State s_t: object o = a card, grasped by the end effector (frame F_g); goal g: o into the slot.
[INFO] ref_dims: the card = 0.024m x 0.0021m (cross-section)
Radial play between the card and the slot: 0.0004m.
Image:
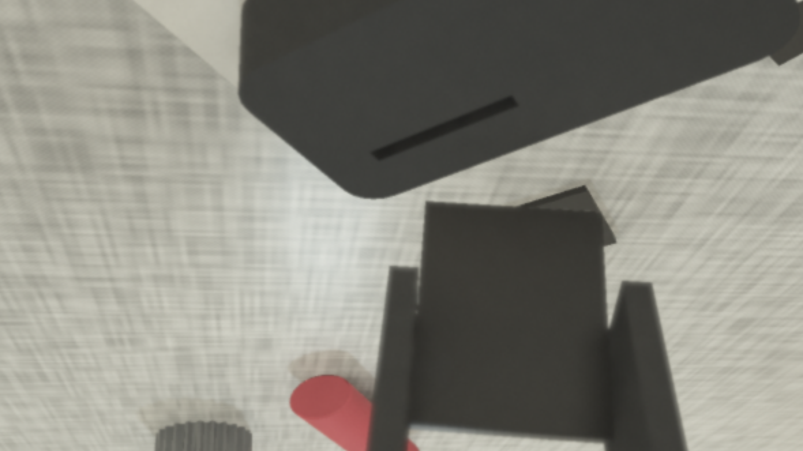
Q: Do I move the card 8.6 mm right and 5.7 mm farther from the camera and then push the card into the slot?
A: Not yet. That move goes the wrong way. Swing the card's tail end 8° right and 3° farther from the camera, pivoting on its leading end. Roll it 29° counterclockwise, as seen from its tail end. Shift the card 8.6 mm left and 5.7 mm farther from the camera. Then push it straight in.
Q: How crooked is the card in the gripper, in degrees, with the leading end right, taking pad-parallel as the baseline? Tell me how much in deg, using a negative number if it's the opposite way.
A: 0
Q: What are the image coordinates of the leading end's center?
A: (512, 209)
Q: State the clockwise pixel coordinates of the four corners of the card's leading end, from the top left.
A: (425, 199), (602, 210), (598, 219), (425, 208)
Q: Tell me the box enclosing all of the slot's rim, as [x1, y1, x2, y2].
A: [369, 95, 519, 161]
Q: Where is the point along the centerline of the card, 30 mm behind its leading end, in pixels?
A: (510, 418)
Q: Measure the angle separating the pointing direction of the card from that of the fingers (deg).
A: 17°
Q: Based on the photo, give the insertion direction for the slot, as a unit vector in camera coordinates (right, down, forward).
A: [-0.06, -0.87, 0.49]
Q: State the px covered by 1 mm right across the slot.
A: 6.4
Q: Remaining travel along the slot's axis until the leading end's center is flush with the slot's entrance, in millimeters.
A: 19.6 mm
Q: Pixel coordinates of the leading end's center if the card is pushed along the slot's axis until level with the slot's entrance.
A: (495, 98)
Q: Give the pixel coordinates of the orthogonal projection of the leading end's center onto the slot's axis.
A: (454, 238)
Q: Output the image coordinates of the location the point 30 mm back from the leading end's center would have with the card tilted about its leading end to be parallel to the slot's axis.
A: (544, 420)
